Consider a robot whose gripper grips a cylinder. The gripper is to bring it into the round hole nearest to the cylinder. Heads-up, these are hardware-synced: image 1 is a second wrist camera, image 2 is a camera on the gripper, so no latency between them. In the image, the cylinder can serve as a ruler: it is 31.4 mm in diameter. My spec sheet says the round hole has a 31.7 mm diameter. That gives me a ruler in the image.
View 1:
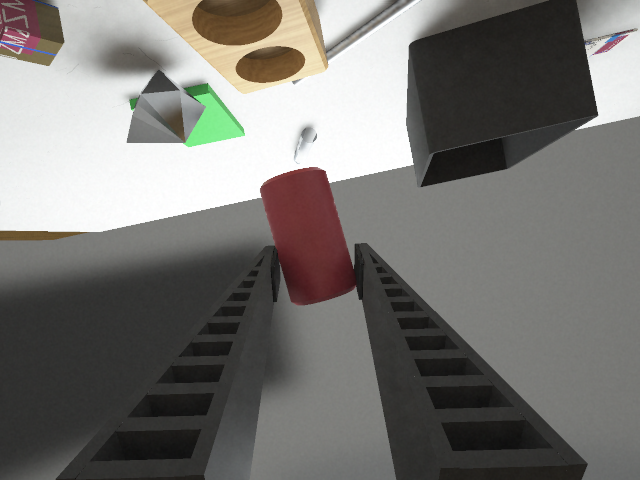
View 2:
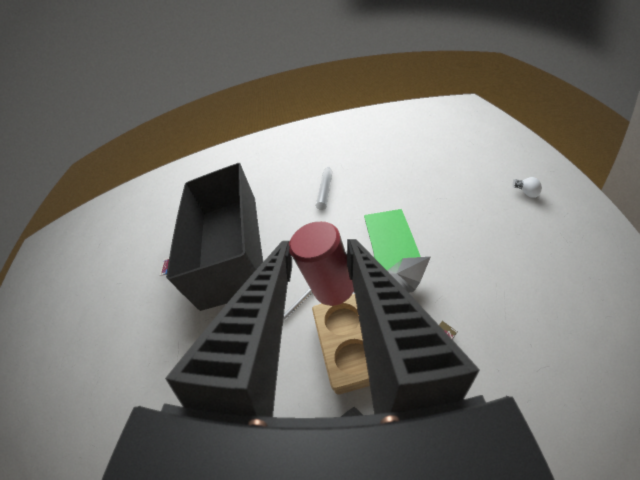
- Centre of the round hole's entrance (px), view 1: (270, 66)
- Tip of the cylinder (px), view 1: (291, 177)
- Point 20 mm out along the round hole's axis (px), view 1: (278, 109)
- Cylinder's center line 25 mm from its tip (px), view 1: (306, 230)
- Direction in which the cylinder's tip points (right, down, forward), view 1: [-0.27, -0.96, 0.00]
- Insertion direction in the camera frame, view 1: [-0.18, -0.98, 0.01]
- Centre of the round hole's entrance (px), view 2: (342, 318)
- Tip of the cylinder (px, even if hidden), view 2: (334, 288)
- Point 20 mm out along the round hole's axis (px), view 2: (339, 308)
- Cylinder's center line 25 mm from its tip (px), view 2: (326, 268)
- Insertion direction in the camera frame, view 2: [0.17, 0.65, 0.74]
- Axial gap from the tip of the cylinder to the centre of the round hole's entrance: 50.9 mm
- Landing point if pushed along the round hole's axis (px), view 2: (341, 317)
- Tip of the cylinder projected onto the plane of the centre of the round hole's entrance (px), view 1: (271, 67)

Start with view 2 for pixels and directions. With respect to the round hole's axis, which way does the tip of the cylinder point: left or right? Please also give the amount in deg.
5.2 degrees right

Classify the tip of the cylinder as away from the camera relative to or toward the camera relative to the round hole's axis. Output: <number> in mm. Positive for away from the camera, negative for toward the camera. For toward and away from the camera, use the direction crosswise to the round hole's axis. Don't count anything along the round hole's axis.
1.2

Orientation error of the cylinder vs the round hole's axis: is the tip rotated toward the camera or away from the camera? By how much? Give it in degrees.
1.2 degrees toward

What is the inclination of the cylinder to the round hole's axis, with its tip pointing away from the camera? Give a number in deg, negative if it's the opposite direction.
-1.2
